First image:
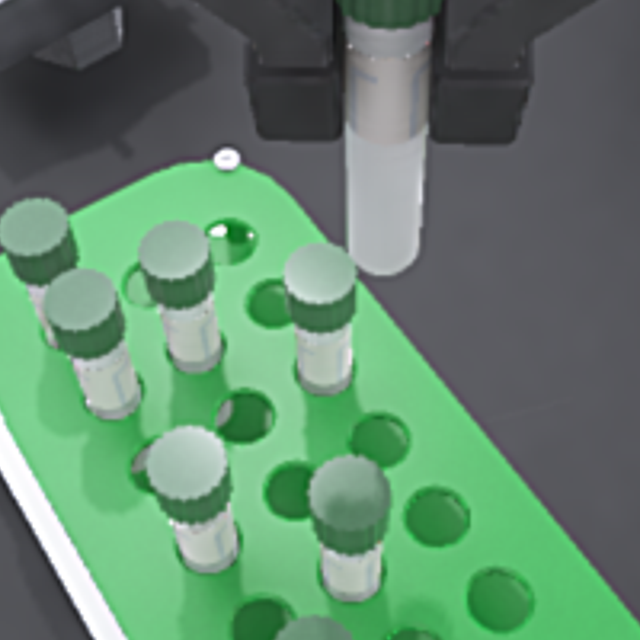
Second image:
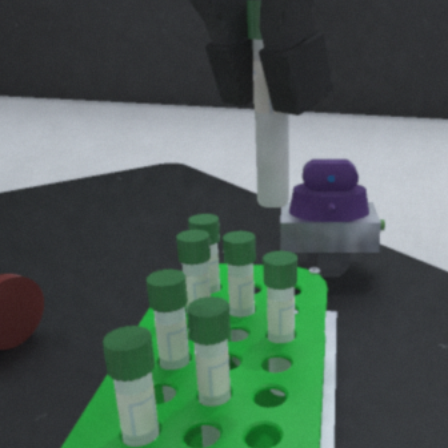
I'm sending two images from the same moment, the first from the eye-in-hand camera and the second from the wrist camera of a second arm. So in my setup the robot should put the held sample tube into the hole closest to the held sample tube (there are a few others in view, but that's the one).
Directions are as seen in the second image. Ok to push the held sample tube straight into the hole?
Yes. It's lined up and straight, so guide it straight in.
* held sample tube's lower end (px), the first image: (382, 249)
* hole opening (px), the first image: (378, 440)
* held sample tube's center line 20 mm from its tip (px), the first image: (385, 140)
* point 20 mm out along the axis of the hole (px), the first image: (380, 377)
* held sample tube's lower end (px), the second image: (273, 202)
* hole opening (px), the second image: (276, 362)
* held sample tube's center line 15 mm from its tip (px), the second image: (272, 147)
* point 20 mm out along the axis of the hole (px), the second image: (275, 304)
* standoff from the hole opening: 51.2 mm
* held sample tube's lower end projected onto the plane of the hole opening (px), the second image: (276, 361)
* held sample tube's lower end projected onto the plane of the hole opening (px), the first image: (377, 439)
